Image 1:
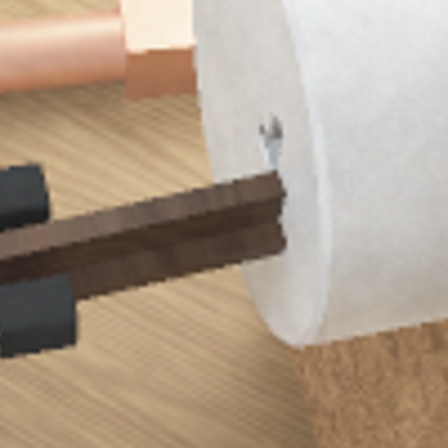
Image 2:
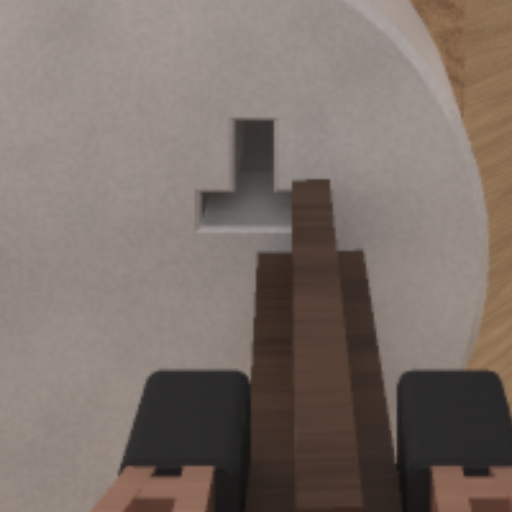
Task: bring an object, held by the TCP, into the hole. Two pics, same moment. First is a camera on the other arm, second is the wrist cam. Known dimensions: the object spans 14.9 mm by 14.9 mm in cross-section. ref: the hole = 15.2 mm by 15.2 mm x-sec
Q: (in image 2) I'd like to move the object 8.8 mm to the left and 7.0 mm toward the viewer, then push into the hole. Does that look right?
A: Not yet. Swing the object's rear end 2° to the left, pivoting on its tip. Then make that move, and push it straight in.
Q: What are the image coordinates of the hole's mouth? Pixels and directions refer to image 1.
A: (273, 145)
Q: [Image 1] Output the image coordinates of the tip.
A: (277, 202)
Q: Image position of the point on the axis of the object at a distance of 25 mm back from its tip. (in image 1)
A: (153, 230)
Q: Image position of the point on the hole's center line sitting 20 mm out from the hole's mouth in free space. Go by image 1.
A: (172, 164)
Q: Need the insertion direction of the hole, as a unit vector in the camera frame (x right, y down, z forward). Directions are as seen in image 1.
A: [0.98, -0.19, 0.10]
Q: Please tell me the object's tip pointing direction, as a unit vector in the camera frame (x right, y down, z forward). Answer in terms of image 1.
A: [0.97, -0.23, 0.12]
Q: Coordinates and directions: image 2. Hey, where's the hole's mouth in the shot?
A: (253, 175)
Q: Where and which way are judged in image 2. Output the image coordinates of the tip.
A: (310, 232)
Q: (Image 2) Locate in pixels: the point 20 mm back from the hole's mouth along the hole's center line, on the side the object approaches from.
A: (242, 240)
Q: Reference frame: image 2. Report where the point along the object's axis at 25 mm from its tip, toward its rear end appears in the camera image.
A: (315, 327)
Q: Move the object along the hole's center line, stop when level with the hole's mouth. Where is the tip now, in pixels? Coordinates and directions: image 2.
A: (310, 230)
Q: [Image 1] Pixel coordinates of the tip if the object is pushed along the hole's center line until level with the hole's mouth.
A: (279, 201)
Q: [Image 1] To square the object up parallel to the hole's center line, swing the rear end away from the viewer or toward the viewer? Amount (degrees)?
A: 1° away
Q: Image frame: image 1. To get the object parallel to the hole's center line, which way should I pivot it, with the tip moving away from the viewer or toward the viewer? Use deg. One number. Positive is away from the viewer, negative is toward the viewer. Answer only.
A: -1
